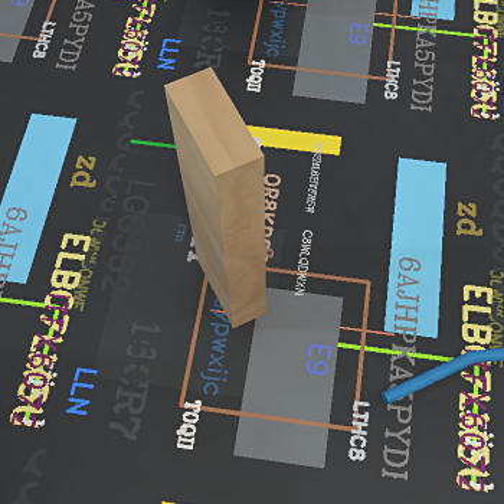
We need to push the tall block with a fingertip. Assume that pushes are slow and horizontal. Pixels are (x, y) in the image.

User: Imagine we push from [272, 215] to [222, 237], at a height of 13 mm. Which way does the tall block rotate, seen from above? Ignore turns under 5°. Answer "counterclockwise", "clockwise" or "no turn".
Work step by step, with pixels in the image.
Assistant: In the image, it goes mostly left.
The center of mass is at [223, 218]. Projected to the push's height, it's at [229, 271].
The push's line passes above the center of mass.
Pushing left, above the center of mass, turns it counterclockwise.
Answer: counterclockwise
